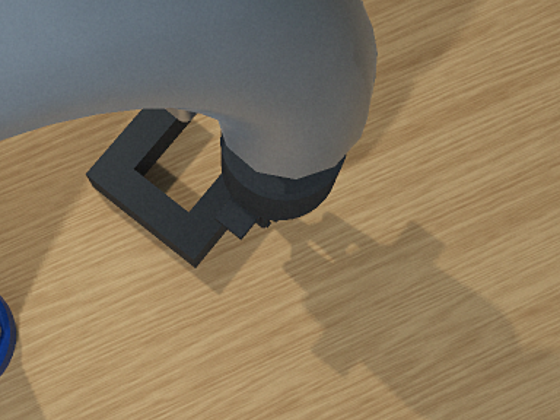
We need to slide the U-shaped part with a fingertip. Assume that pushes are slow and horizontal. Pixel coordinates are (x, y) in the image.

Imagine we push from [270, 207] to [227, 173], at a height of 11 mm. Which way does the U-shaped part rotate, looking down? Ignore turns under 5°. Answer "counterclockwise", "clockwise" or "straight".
counterclockwise
